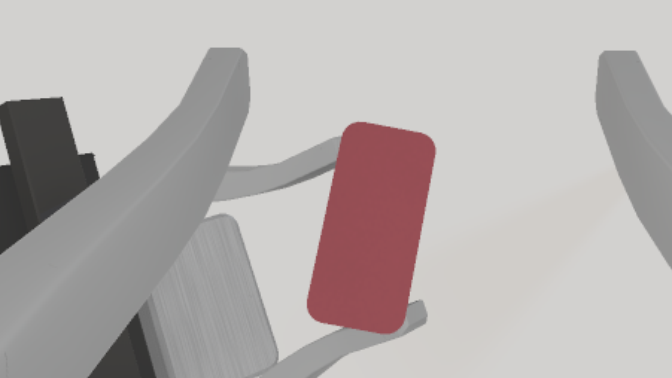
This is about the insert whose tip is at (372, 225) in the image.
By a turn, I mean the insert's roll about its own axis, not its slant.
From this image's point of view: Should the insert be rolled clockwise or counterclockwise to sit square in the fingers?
Counterclockwise
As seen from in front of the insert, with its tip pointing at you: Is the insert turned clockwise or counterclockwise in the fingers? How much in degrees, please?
Clockwise, 31°
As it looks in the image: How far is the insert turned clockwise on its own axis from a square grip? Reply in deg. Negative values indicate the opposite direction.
31
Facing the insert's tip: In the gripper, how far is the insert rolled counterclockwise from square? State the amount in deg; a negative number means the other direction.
-31
